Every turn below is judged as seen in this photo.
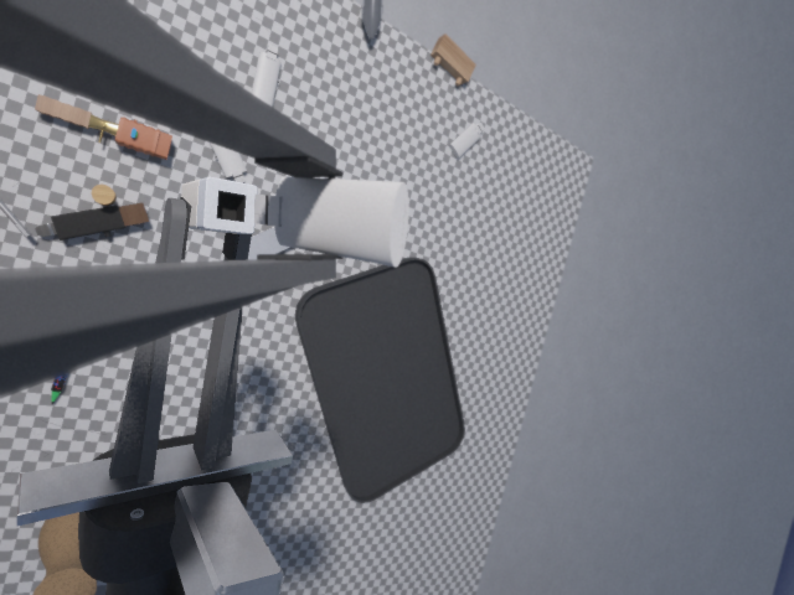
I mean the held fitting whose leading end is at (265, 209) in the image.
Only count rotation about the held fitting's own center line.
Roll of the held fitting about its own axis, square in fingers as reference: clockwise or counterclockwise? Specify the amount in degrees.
Counterclockwise, 1 deg
